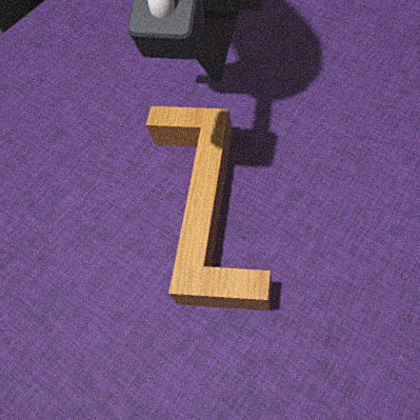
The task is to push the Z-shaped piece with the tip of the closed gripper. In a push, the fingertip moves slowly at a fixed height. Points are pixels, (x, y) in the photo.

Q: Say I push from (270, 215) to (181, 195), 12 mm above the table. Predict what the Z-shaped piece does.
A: It slides along with almost no turn.

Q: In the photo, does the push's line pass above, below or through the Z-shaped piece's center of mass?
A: Through it
